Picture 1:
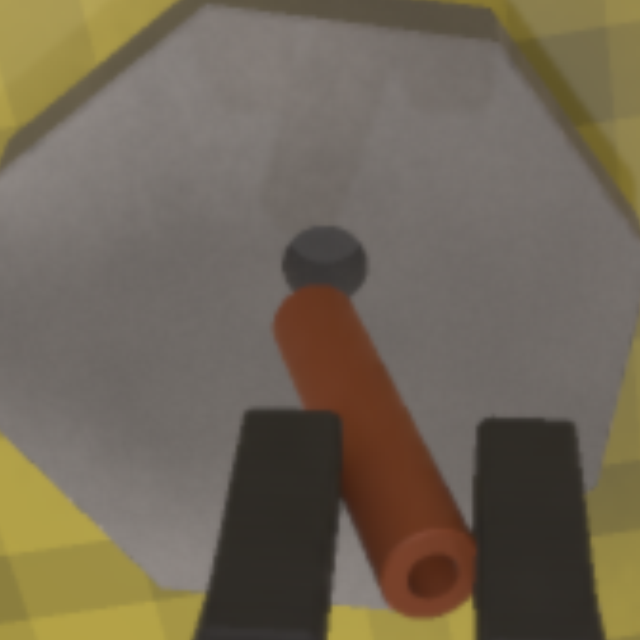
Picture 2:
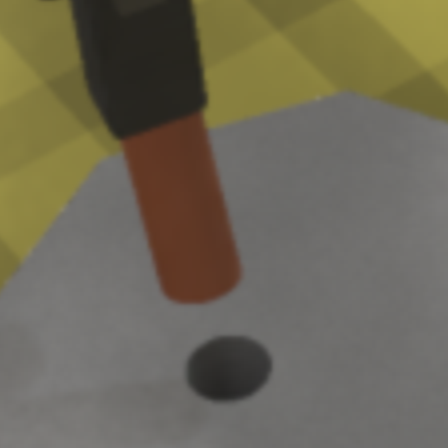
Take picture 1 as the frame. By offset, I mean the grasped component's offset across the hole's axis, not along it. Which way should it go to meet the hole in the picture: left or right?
Right

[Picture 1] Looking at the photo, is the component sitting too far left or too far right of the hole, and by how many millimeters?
Too far left, 1.0 mm

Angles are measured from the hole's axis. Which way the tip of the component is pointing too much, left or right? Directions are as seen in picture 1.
It points too much to the left.

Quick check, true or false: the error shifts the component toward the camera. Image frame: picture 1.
True

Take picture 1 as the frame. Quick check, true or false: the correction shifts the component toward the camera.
False

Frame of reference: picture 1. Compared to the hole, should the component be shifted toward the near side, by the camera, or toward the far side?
Toward the far side, 1.3 mm.
